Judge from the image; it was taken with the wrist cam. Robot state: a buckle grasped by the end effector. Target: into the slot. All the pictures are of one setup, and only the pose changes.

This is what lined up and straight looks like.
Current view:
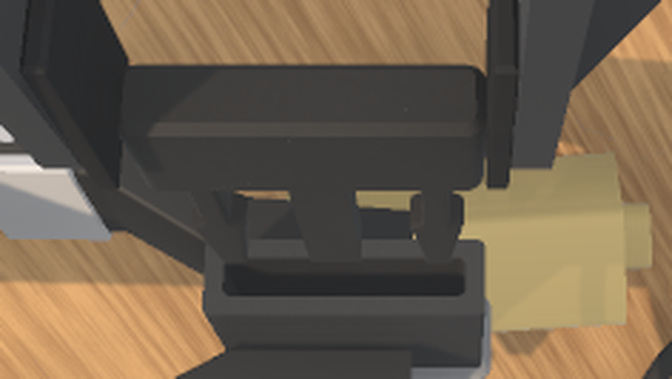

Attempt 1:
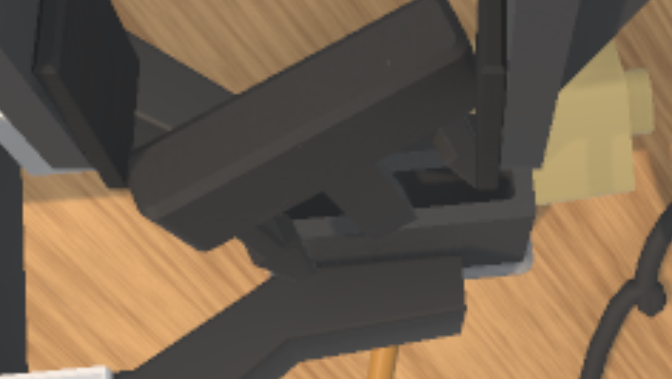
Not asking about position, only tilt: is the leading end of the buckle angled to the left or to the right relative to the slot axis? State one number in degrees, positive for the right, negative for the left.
10
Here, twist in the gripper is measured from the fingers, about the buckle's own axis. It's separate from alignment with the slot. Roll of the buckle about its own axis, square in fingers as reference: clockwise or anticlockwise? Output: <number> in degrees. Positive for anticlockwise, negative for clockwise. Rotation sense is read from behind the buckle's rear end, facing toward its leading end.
26
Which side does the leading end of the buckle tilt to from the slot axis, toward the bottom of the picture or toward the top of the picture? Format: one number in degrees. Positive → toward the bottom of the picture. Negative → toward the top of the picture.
0
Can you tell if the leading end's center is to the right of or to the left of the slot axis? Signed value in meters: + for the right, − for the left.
-0.0001
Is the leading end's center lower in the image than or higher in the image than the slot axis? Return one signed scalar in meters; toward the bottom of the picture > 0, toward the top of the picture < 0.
0.0058
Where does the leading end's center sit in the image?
(389, 215)
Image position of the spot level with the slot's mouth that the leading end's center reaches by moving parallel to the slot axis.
(391, 233)
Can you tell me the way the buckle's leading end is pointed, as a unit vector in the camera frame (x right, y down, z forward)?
[0.17, 0.23, 0.96]

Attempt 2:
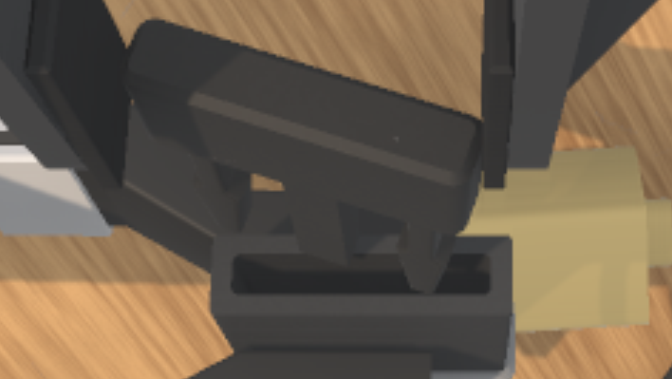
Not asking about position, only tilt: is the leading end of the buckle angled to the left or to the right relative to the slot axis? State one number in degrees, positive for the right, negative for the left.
-1
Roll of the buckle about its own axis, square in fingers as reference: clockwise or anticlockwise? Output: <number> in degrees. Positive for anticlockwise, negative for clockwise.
-18
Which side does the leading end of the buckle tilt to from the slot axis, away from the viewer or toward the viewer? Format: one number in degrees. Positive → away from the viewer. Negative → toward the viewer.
1
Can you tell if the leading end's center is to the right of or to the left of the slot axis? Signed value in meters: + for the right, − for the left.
-0.0029
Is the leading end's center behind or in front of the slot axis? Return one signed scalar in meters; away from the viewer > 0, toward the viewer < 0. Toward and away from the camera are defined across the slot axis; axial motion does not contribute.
0.0046
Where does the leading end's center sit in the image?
(330, 244)
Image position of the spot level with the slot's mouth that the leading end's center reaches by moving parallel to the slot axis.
(330, 245)
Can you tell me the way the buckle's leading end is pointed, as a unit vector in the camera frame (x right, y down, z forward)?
[-0.02, 0.32, 0.95]

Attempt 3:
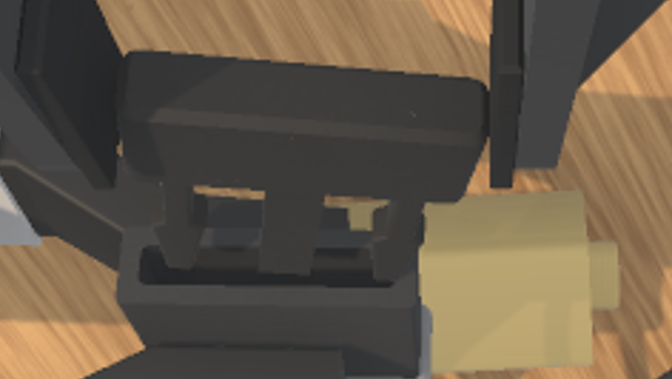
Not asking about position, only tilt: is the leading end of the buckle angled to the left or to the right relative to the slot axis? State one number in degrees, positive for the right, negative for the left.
-9
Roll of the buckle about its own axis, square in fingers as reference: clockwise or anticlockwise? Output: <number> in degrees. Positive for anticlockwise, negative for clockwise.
0
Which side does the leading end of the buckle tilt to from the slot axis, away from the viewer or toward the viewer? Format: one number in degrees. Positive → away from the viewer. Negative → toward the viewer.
5
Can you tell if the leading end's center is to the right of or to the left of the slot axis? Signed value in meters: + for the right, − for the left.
0.0023
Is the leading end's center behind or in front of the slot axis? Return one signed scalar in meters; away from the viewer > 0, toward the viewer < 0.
-0.0008
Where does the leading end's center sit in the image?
(284, 257)
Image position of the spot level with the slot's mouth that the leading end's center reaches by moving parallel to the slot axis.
(287, 266)
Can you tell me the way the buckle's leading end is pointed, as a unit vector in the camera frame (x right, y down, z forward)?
[-0.17, 0.37, 0.91]

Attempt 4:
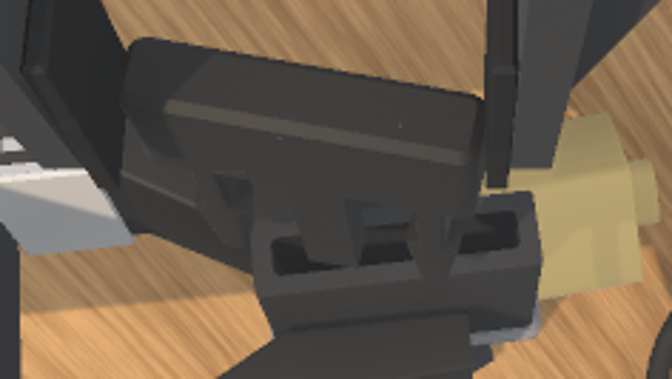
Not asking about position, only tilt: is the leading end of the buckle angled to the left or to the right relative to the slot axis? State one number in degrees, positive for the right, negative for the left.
0
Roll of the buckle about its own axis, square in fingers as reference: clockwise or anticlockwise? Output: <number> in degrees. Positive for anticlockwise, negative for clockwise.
-11
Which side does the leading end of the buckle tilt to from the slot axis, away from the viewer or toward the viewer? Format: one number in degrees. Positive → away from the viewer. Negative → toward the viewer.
0
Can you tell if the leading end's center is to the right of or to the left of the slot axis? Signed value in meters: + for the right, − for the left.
-0.0073
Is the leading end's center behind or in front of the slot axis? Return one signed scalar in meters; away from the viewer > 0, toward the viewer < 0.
-0.0018
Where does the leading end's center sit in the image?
(337, 248)
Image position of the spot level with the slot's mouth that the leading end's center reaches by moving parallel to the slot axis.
(341, 266)
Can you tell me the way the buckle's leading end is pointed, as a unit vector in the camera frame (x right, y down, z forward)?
[0.00, 0.34, 0.94]

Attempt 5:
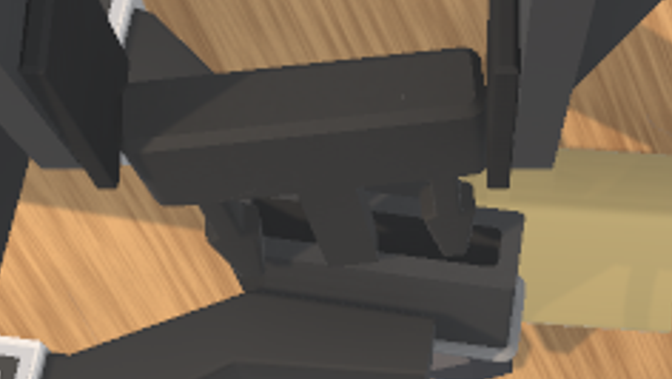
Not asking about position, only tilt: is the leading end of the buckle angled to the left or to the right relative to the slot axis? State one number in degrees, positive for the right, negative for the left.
3
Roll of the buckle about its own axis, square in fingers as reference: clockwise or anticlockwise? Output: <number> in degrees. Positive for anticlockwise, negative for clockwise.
5
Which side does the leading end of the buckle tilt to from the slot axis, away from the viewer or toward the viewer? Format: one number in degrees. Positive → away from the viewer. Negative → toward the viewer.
-1
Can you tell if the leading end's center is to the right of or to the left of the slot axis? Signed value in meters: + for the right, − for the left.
-0.0029
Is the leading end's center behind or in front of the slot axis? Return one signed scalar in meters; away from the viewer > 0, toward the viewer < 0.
-0.0023
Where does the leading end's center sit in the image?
(352, 248)
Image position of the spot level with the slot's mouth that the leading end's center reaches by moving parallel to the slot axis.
(353, 252)
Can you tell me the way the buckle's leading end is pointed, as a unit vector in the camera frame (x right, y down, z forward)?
[0.05, 0.34, 0.94]

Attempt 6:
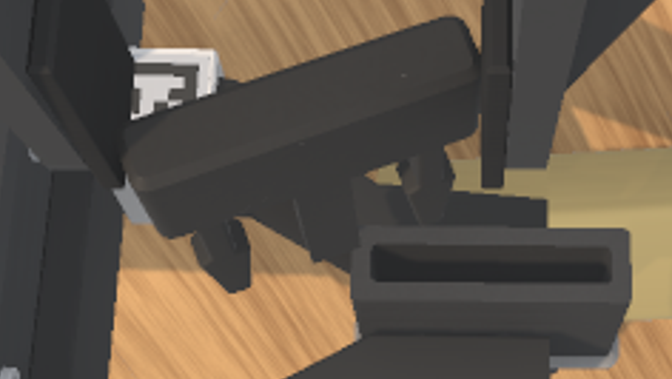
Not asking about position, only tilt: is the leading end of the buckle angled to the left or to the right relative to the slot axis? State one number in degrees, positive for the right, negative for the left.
-1
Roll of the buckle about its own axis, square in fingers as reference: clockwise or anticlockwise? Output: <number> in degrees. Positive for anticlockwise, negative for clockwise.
21
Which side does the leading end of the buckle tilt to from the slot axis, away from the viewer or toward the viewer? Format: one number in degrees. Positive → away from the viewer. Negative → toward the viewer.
1
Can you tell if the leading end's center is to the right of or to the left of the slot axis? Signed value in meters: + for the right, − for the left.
-0.0201
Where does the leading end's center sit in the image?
(331, 240)
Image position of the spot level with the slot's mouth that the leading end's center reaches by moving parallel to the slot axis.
(339, 271)
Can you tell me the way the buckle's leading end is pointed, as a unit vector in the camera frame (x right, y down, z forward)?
[-0.02, 0.31, 0.95]

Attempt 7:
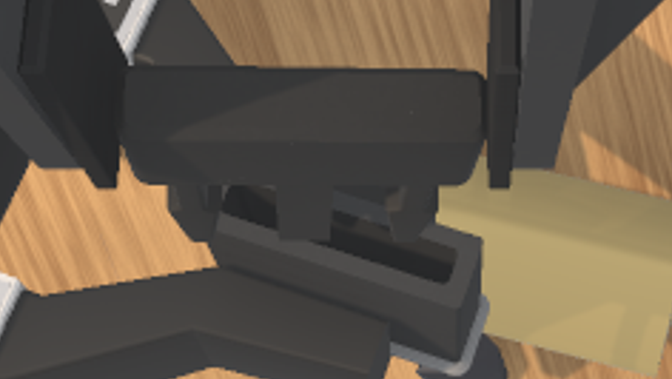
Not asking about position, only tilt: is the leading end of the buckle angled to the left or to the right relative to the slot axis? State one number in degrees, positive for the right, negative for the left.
-5
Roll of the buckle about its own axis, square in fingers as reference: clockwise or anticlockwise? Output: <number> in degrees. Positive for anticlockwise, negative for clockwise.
2
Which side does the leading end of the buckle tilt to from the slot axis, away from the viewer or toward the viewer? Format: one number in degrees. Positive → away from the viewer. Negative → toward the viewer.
6
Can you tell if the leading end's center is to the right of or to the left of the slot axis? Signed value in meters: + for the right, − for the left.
-0.0040
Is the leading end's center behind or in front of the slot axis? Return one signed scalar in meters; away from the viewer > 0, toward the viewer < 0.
-0.0017
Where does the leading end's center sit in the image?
(304, 224)
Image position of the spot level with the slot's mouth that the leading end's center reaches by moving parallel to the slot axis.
(311, 250)
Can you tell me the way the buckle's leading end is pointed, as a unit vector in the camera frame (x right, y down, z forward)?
[-0.11, 0.26, 0.96]
